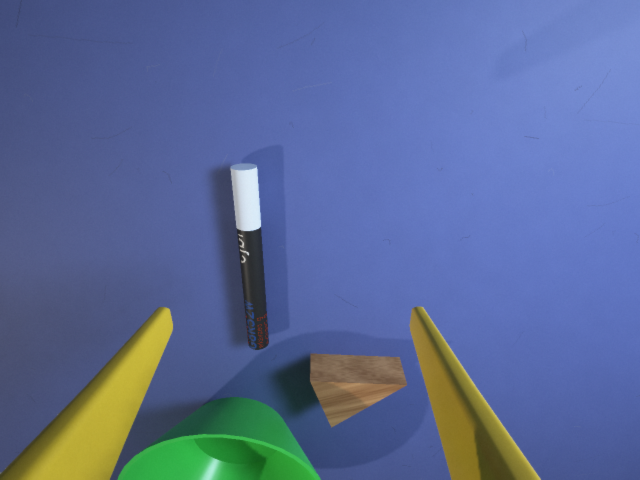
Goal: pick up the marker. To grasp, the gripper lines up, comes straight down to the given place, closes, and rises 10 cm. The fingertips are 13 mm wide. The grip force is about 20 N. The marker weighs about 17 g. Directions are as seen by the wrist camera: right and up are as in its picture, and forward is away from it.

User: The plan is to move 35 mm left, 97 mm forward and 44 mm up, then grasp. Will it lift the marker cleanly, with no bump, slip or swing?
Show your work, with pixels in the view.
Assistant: Open fingertips: [176, 220] and [322, 220]
Their height above the table: 7 mm
Way in: clear.
The fingers overlap it by 9 mm from their tips.
Width at the pads: 15 mm
Once gripped, the pads press on it head-on.
Weight: about 17 g
Center of mass: [252, 264], 32 mm horizontally from the middle of where it's gripped
The pads can hold that.
Answer: Yes.

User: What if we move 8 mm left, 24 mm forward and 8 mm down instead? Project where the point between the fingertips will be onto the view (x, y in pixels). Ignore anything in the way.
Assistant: [278, 324]

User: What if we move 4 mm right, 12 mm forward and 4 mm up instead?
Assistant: [302, 303]
